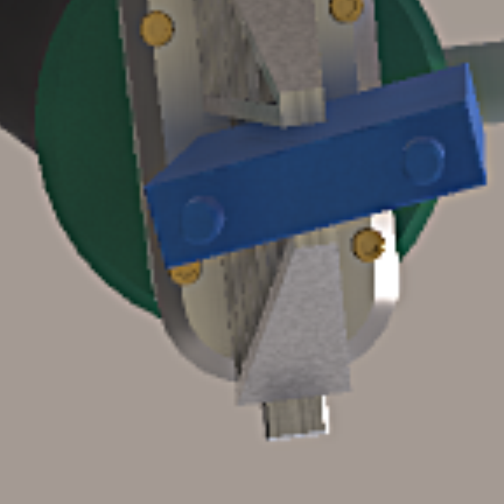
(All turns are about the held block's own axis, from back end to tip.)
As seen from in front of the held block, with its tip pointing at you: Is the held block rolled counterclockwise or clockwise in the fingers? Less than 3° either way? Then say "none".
Counterclockwise
